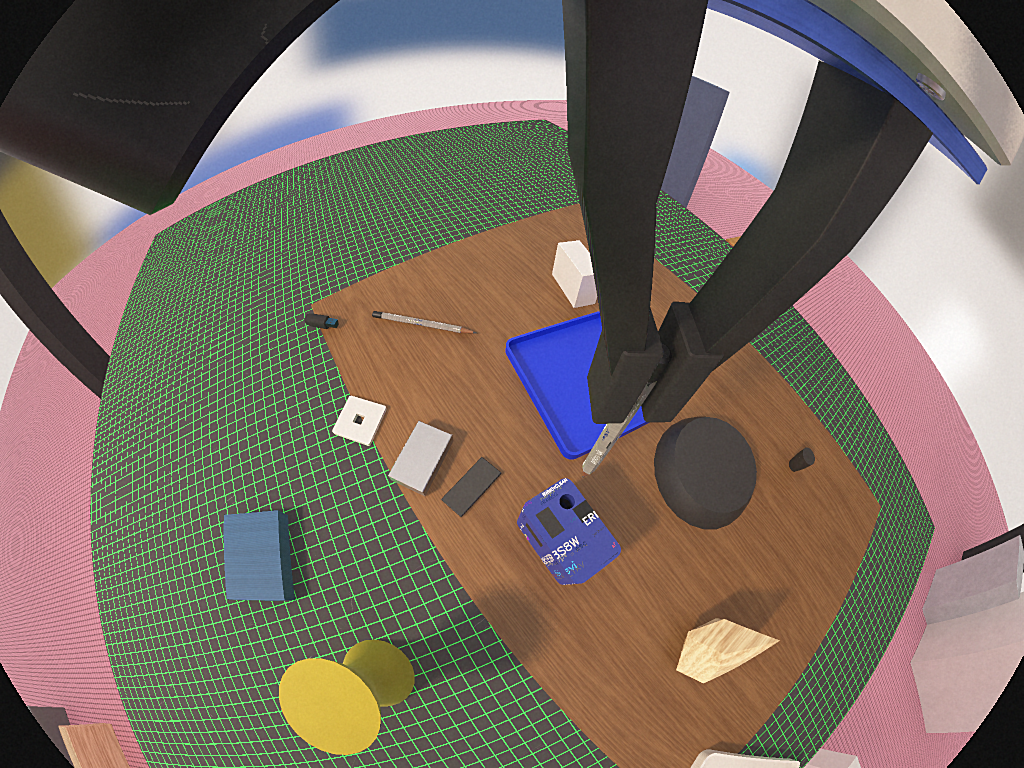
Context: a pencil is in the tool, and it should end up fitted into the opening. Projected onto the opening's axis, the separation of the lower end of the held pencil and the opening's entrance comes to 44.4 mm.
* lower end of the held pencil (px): (582, 476)
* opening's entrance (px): (567, 501)
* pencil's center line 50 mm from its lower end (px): (604, 443)
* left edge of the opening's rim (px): (559, 501)
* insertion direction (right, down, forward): [-0.06, 0.53, 0.84]
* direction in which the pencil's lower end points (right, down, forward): [-0.01, 0.51, 0.86]
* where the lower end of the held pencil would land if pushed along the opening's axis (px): (565, 497)
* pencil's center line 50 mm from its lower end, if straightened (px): (610, 440)
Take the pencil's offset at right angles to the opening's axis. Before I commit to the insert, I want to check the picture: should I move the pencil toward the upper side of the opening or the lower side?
Move it toward the lower side in the picture.
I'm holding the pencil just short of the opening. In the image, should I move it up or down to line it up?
down
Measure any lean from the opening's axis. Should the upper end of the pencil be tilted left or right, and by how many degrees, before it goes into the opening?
Right, 3 degrees
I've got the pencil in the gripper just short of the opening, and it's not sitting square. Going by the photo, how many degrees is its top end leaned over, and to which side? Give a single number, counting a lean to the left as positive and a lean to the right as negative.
3°
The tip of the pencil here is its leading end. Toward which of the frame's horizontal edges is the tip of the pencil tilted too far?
Toward the top edge
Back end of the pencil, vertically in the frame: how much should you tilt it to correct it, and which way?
2°, up
